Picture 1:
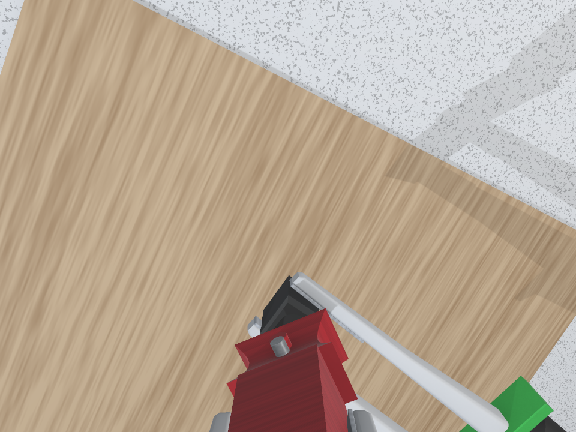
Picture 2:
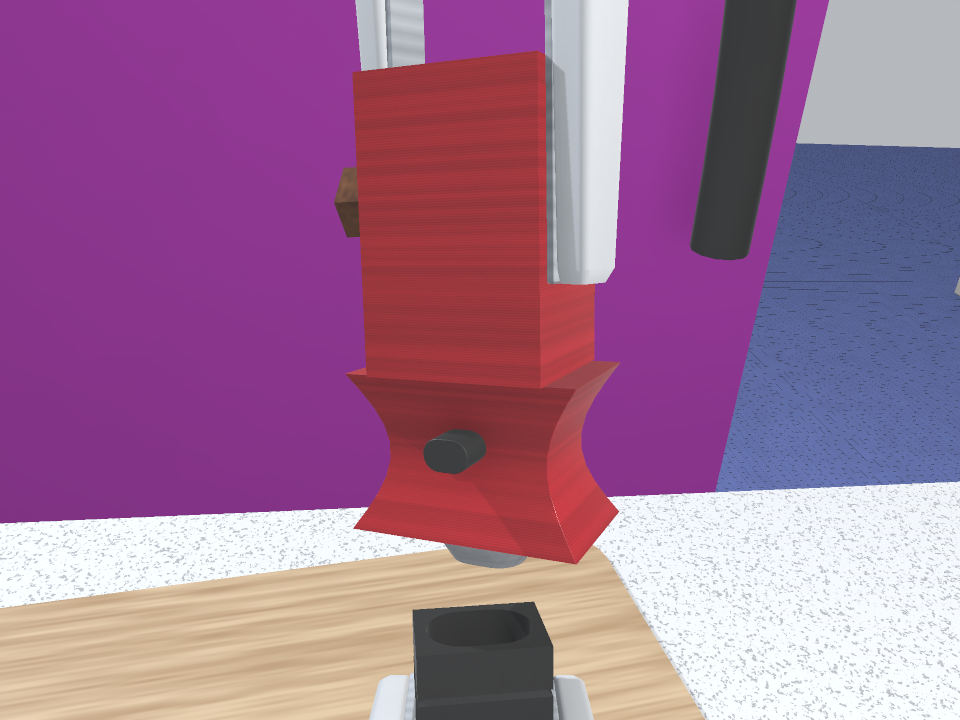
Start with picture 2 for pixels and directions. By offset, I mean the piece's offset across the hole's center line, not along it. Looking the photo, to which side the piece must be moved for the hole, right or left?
Left

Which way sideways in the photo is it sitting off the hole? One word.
right

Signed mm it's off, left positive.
-2 mm

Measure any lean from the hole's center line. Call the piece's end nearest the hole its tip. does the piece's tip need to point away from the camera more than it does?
no

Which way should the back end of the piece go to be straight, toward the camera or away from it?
Away from the camera, by 2°.

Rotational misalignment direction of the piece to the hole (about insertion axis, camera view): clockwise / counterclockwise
clockwise

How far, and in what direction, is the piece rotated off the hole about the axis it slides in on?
32 degrees clockwise

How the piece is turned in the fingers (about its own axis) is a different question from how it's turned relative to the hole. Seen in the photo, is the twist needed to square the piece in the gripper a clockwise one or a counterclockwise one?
It's a clockwise twist.

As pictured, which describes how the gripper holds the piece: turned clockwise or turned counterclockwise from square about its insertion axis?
It's held turned counterclockwise from square.
